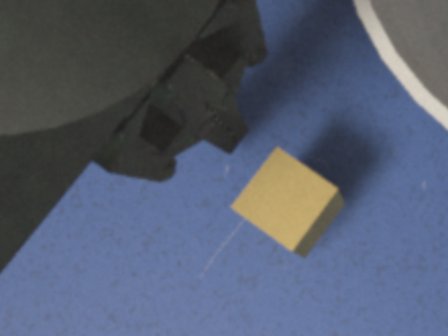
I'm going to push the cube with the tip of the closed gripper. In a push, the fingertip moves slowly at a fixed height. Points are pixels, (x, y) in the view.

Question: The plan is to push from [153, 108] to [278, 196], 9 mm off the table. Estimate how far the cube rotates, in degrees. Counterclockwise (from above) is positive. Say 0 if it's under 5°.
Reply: 0
